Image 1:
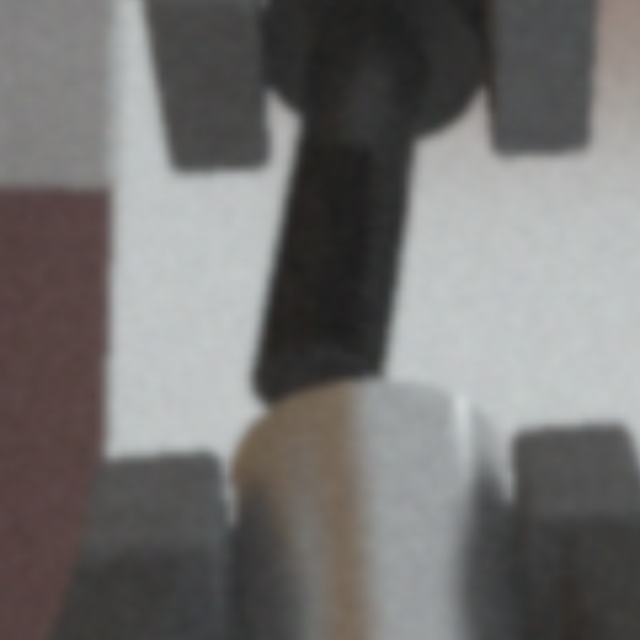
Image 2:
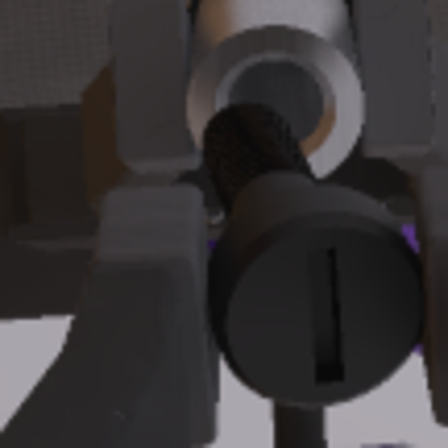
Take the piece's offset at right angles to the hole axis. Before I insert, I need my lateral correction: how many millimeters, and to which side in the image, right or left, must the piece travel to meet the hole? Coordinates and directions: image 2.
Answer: 4.0 mm, right
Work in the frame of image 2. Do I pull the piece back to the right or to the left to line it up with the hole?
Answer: right
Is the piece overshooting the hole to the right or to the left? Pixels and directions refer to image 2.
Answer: left
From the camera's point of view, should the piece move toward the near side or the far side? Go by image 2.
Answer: Toward the near side.
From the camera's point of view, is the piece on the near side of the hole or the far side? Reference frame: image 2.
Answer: The far side.
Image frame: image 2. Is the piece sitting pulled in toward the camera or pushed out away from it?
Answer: Pushed out away from the camera, 1.6 mm.
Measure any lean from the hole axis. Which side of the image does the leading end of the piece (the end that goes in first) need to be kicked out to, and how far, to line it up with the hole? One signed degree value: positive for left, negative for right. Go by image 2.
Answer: -10°
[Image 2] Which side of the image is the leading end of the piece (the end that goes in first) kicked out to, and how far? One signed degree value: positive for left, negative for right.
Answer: 10°
